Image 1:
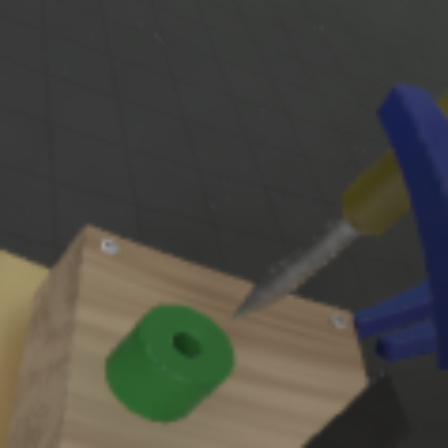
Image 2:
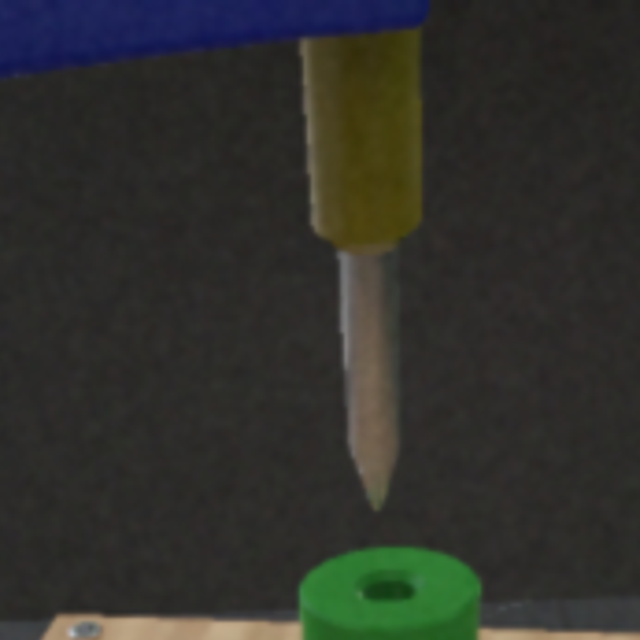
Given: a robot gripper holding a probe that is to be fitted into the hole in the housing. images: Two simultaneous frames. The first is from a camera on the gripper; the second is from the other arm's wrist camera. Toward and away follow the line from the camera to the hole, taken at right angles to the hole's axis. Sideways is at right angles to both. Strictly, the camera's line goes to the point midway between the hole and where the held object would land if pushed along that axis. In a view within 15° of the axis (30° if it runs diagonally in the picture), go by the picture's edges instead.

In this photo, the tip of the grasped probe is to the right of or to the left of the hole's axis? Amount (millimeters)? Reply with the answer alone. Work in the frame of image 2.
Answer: Left, 1 mm

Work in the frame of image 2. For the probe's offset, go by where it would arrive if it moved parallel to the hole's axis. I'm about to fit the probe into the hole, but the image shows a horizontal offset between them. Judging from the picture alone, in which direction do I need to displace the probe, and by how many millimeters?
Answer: Right, 1 mm.

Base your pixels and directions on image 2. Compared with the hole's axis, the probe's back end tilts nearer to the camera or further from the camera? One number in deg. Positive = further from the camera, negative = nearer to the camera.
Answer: -11

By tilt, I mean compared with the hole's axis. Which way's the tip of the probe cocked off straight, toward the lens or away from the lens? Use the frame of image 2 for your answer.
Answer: Away

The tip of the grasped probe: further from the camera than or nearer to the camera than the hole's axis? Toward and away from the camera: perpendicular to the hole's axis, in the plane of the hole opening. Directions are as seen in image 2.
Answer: Nearer

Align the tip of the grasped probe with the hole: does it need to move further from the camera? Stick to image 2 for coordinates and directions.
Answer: Yes
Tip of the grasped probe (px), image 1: (233, 317)
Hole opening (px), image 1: (189, 342)
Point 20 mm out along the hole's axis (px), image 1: (250, 276)
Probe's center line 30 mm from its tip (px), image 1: (359, 215)
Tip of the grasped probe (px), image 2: (377, 509)
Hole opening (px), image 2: (389, 585)
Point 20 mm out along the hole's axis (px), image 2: (385, 404)
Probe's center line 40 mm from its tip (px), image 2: (363, 110)
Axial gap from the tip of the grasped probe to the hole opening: 10 mm
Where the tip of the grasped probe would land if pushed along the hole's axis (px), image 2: (379, 596)
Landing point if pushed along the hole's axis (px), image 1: (203, 349)

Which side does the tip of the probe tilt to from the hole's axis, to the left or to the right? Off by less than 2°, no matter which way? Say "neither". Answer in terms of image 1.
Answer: Left

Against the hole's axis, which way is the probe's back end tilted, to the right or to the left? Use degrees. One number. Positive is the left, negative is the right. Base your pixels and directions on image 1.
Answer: -9

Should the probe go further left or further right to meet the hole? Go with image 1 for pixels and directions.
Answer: left

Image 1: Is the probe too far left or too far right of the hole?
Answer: right
